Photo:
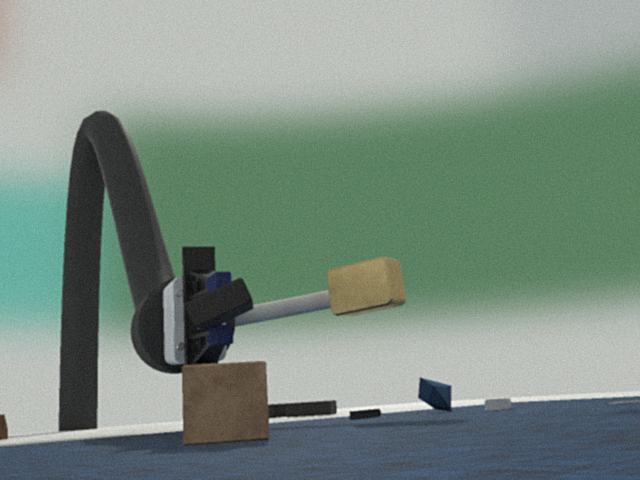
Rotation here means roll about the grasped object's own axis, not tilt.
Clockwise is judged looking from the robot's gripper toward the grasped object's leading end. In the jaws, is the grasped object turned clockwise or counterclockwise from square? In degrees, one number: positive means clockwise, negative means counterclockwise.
+22

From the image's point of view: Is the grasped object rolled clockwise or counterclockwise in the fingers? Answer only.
Counterclockwise

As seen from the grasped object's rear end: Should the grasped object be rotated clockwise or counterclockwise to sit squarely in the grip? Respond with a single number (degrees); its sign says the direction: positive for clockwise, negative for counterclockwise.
-22
